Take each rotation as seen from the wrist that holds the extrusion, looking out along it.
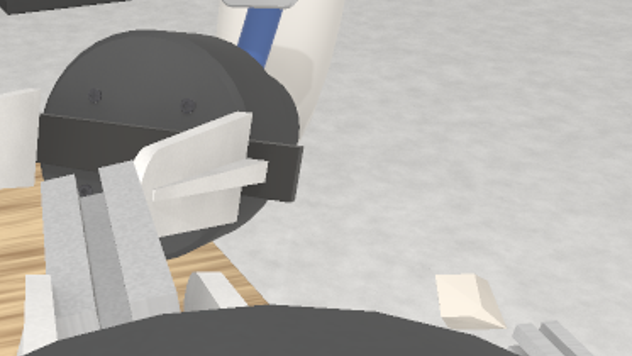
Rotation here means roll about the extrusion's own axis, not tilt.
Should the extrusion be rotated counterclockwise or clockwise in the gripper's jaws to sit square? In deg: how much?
13 degrees clockwise
